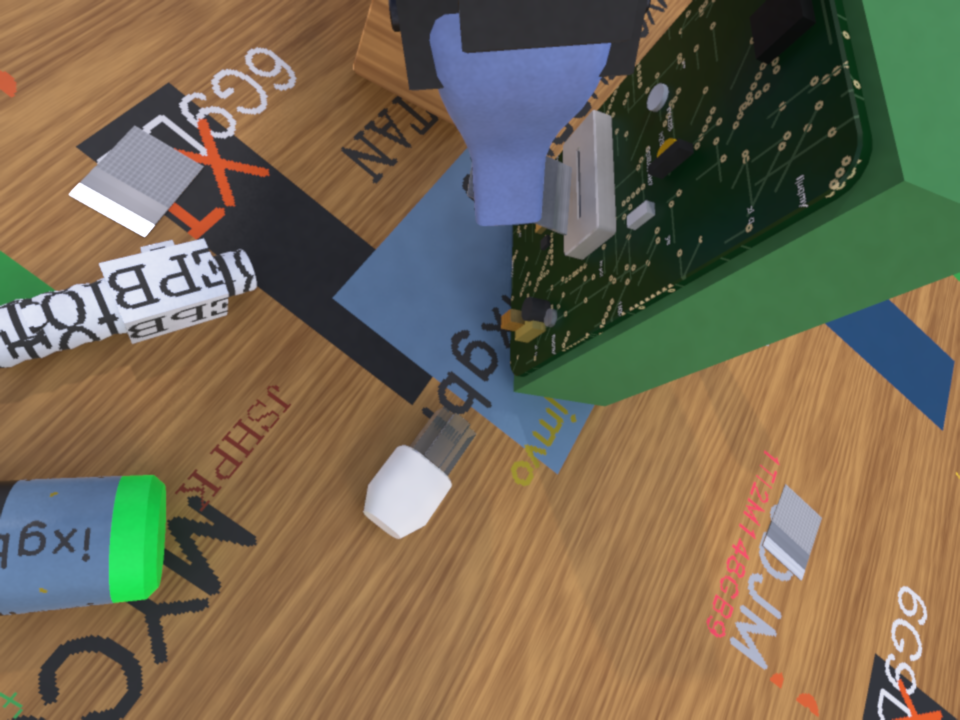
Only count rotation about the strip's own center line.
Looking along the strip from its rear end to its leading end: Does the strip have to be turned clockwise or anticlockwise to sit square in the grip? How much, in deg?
Anticlockwise, 15.4 degrees

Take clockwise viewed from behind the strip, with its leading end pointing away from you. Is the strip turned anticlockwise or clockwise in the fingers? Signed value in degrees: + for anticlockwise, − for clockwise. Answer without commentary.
-15.4

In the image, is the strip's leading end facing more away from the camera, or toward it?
Away
